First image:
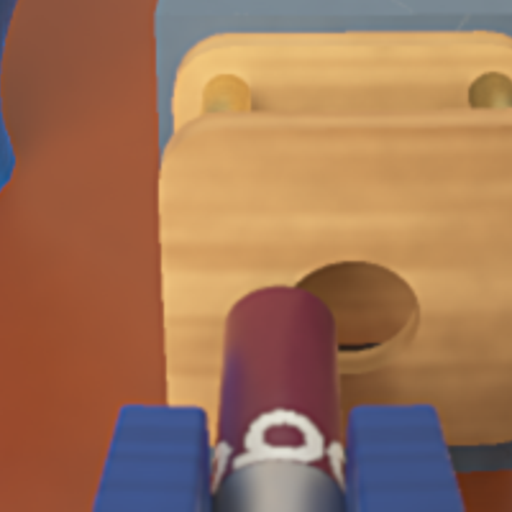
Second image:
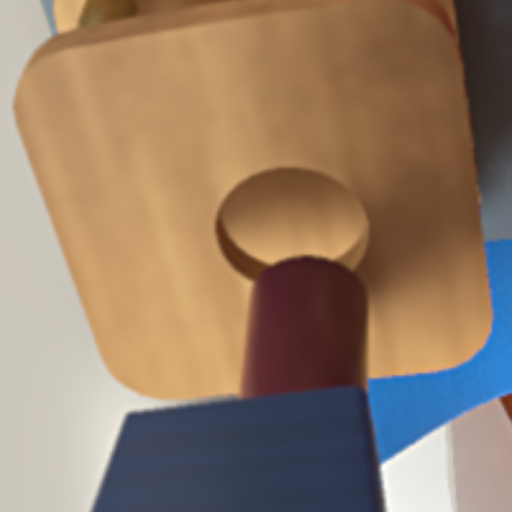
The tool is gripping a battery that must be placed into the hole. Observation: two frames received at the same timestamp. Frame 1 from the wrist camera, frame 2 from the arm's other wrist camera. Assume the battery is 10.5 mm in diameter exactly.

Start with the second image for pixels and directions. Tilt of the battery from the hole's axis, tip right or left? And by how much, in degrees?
0°

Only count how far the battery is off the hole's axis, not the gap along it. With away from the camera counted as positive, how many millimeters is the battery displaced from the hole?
6 mm

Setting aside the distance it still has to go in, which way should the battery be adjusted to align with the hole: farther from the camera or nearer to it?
Nearer

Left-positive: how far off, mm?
-2 mm

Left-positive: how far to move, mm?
2 mm
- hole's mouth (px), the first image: [350, 319]
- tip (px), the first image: [279, 329]
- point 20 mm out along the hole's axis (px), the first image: [361, 453]
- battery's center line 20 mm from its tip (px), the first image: [279, 466]
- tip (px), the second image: [308, 300]
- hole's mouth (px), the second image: [291, 231]
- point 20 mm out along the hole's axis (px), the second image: [280, 387]
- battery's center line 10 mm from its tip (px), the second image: [304, 375]
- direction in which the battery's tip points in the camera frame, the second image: [0.08, -0.75, 0.66]
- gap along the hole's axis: 1 mm
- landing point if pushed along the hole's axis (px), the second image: [309, 291]
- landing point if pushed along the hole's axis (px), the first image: [279, 322]

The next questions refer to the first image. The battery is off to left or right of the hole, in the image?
Left
